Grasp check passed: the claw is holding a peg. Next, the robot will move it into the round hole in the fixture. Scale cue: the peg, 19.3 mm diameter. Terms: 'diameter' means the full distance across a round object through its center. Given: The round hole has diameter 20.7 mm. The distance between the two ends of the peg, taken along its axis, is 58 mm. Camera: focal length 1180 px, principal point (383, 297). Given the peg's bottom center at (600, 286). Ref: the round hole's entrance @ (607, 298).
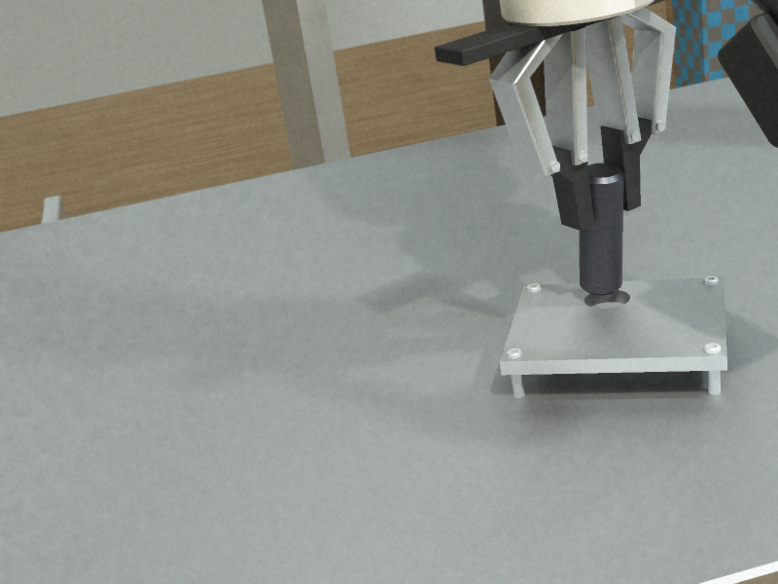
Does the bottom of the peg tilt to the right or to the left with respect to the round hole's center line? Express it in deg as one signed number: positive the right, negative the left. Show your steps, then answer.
Bottom at (600, 286)
50 mm back along its center line: (601, 187)
If it were straight, that would be at (592, 183)
The difference has a component of 8.8 px to the right
At about 2.32 px/mm, that's 8.8 / 2.32 = 3.8 mm
Its rear end leans asin(3.8 / 50) = 4° that way, so its bottom points to the left
Answer: -4
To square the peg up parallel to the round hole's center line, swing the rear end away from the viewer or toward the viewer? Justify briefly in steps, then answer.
If it were straight, the peg would be seen about 66° from end-on
It's seen about 59° from end-on
Its rear end leans 66 - 59 = 7° toward the viewer, so its bottom points away from the viewer
Answer: Away
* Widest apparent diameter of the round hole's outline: 46 px
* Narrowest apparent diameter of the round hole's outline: 19 px
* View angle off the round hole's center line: 66 deg
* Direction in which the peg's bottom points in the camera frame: [0.09, 0.86, 0.51]
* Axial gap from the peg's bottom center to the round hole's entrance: 5.0 mm
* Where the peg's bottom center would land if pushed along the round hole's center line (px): (601, 296)
